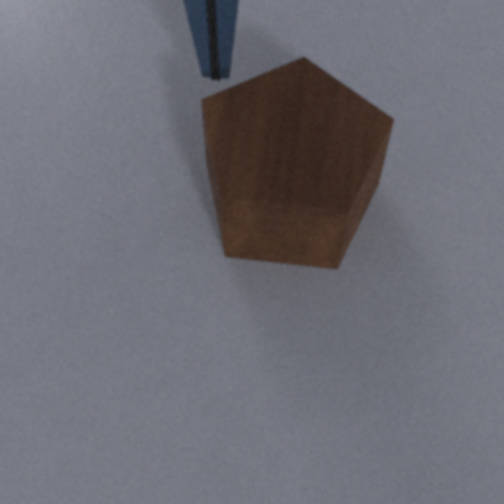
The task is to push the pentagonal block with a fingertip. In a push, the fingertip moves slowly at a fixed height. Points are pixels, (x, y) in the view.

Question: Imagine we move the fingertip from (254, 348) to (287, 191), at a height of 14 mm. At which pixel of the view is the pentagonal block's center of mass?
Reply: (291, 168)

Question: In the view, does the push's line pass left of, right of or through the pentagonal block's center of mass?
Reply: Through it

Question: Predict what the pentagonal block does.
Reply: It slides along with almost no turn.
